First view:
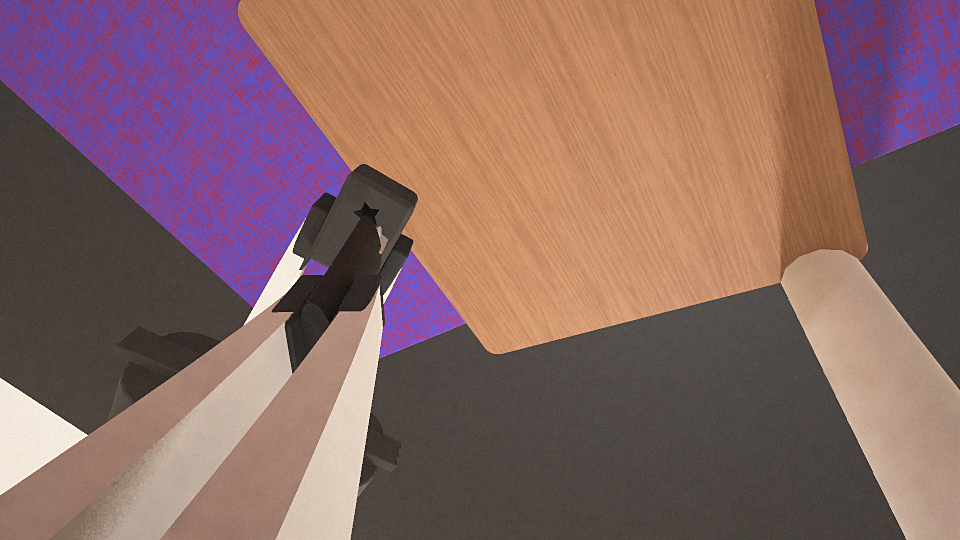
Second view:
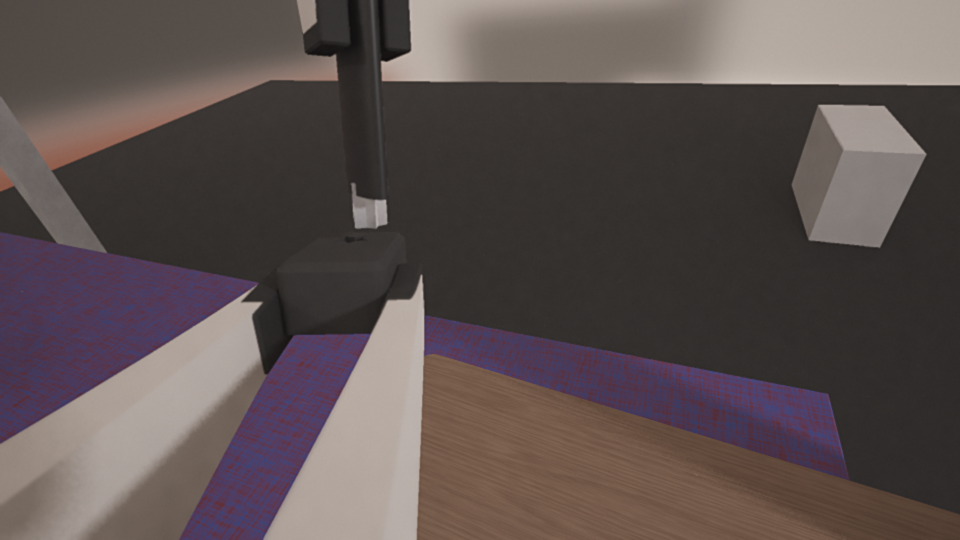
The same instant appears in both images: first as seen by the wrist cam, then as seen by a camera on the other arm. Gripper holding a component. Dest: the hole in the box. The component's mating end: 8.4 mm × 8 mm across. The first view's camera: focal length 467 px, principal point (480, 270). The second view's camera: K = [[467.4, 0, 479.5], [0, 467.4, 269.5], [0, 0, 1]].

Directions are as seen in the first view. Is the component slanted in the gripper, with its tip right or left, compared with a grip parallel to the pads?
right
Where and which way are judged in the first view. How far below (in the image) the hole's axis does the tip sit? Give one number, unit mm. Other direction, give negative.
+5.8
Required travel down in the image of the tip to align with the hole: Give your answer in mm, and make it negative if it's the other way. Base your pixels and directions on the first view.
-5.8
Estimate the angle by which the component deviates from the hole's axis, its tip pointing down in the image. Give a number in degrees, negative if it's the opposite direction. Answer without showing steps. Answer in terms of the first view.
-4
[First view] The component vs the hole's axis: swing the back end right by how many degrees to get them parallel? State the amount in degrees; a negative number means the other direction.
+1
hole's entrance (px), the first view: (366, 215)
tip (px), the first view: (374, 235)
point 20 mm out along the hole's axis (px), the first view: (353, 234)
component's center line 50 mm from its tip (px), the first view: (332, 318)
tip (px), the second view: (369, 225)
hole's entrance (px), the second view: (352, 239)
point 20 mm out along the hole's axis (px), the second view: (345, 160)
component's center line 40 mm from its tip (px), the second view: (356, 50)
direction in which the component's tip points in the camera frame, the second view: [-0.01, 0.94, 0.34]
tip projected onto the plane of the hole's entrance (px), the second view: (370, 241)
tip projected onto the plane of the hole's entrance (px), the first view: (377, 231)
